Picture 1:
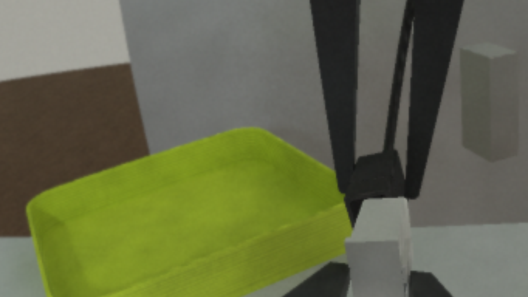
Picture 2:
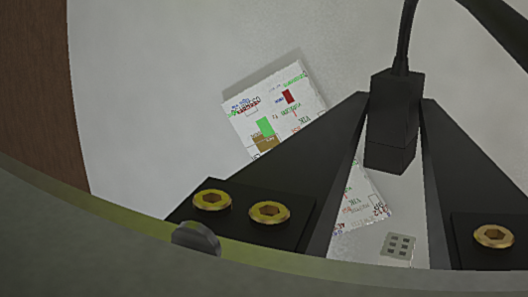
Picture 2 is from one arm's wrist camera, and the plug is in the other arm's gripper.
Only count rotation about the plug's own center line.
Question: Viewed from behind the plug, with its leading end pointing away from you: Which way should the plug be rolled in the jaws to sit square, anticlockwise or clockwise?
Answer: clockwise
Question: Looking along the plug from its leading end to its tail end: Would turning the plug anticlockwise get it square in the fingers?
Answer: yes
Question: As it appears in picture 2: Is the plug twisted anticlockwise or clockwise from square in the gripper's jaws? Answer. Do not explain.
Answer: clockwise
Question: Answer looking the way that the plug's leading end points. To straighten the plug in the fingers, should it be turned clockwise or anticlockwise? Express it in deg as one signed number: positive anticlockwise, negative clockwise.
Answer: -12.1
